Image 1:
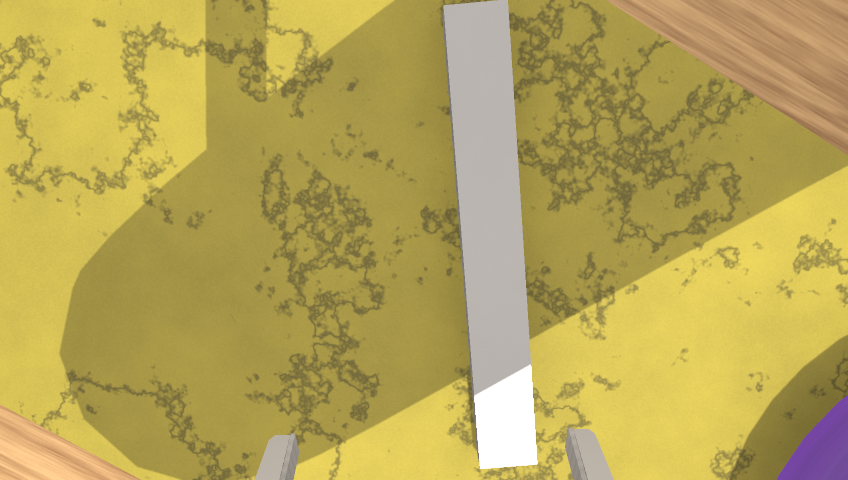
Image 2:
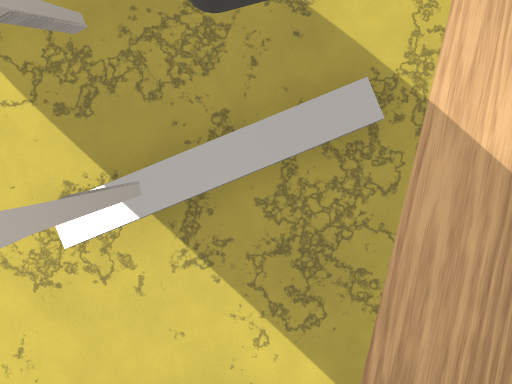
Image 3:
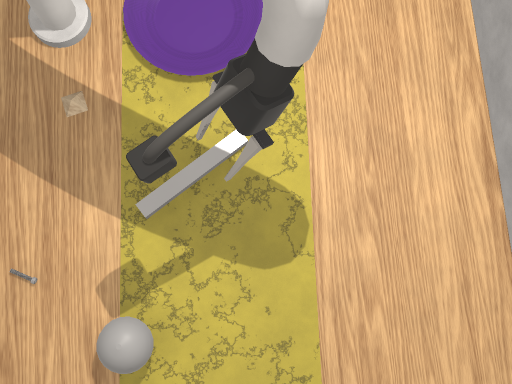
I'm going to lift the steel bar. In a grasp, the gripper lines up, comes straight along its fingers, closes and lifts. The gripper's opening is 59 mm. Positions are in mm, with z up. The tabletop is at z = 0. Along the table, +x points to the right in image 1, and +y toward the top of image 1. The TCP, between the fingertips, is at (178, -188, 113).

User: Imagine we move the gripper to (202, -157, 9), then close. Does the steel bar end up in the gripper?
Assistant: Yes.
